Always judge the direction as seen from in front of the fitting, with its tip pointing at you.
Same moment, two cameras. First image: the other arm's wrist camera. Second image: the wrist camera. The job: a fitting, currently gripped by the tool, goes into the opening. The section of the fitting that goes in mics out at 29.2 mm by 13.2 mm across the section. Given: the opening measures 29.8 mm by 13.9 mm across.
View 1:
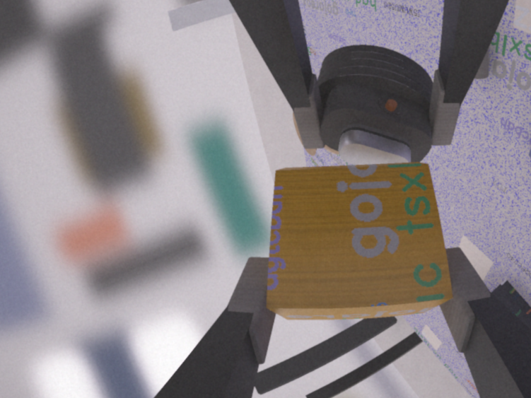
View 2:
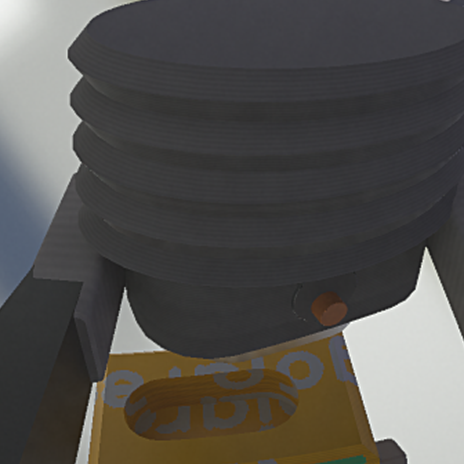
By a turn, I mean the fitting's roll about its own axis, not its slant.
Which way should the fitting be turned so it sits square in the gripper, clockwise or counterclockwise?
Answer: counterclockwise
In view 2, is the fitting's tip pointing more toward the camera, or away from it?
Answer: away
